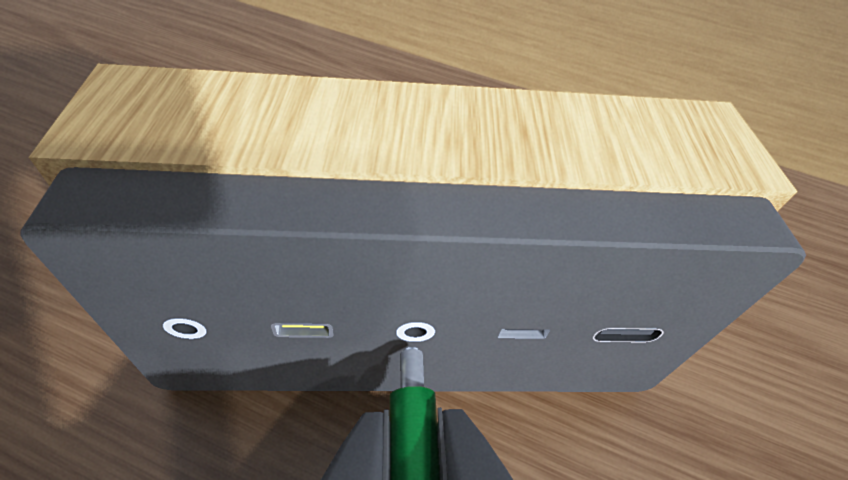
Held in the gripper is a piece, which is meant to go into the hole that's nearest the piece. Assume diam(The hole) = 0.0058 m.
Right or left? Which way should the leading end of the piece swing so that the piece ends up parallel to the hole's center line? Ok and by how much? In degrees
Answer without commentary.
1 degree right

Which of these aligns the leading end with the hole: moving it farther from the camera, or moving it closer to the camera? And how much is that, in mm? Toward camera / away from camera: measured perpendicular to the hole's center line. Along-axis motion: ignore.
2.6 mm closer

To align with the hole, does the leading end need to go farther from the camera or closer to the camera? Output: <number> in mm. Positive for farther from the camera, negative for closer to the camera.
-2.6

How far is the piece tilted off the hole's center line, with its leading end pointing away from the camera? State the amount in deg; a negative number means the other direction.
0
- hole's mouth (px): (415,332)
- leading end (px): (411,350)
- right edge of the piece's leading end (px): (419,350)
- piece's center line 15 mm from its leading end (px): (413,412)
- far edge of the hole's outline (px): (415,337)
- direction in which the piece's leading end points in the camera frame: [-0.04, -0.78, 0.63]
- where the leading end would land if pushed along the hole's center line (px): (411,337)
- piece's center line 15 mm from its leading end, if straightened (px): (412,412)
